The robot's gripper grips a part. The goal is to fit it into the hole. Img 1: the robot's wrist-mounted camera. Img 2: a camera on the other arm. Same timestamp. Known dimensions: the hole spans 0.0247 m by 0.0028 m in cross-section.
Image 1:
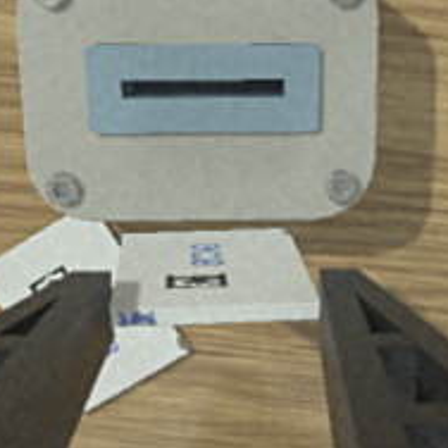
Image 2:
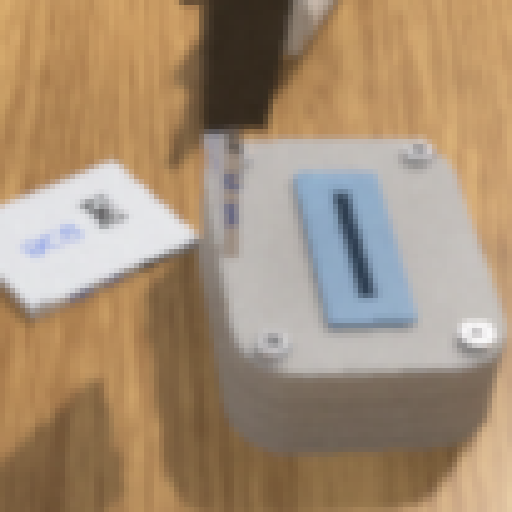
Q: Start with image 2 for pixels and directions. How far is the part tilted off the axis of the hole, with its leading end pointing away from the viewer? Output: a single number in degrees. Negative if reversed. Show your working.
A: If it were straight, the part would be seen about 51° from end-on
It's seen about 45° from end-on
Its back end leans 51 - 45 = 6° toward the viewer, so its leading end points away from the viewer
Answer: 6

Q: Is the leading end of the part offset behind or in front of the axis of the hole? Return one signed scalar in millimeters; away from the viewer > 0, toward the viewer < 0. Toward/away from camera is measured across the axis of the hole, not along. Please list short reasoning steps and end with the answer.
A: Leading end at x=220, y=199, hole at x=353, y=243
Gap along the axis ≈ 9.6 mm
Pushed straight in, it lands at x=216, y=250
Its miss has a component of 21.1 px toward the viewer
Scale that way ≈ 4.31 px/mm
Offset = 21.1 / 4.31 = 4.9 mm
Answer: -4.9
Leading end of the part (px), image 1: x=206, y=237
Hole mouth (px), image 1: x=202, y=88
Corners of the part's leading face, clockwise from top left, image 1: x=122, y=233, x=287, y=228, x=287, y=242, x=123, y=247
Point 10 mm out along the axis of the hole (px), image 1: x=197, y=94
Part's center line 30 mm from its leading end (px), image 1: x=215, y=309
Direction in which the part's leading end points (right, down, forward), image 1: [-0.10, -0.30, 0.95]
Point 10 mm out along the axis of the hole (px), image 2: x=360, y=190
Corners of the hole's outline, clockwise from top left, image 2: x=331, y=192, x=349, y=191, x=377, y=297, x=358, y=298
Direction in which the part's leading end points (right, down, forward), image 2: [-0.05, 0.63, 0.78]
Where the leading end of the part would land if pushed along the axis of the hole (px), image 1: x=210, y=223
